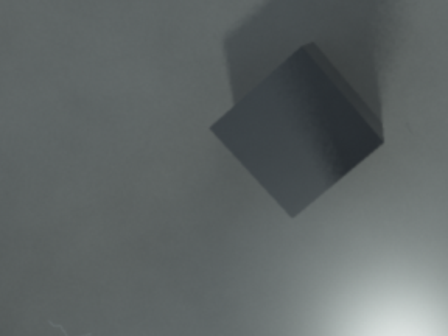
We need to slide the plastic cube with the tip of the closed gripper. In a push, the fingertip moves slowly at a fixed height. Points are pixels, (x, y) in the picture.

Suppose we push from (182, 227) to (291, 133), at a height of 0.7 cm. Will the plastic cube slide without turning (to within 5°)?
Yes
